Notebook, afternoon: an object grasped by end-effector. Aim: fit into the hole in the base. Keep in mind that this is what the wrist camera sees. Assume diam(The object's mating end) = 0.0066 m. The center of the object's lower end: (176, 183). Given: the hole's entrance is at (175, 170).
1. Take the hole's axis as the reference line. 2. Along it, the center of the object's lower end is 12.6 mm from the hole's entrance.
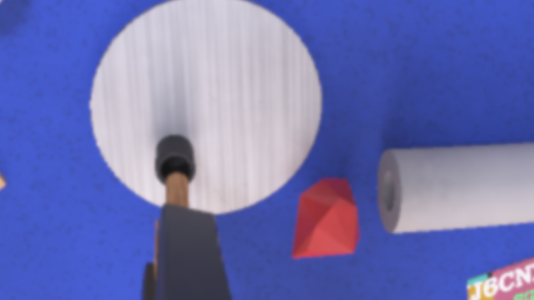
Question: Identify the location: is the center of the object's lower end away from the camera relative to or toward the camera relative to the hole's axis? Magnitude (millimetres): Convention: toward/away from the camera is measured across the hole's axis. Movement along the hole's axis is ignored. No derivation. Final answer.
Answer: toward, 1 mm
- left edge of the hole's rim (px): (160, 171)
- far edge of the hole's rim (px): (176, 183)
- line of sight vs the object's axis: 27 degrees
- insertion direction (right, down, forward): [-0.02, -0.25, 0.97]
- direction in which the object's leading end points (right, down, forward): [0.00, -0.30, 0.95]
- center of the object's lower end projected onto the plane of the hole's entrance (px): (176, 166)
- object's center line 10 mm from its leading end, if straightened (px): (177, 198)
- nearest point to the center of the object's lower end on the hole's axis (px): (176, 187)
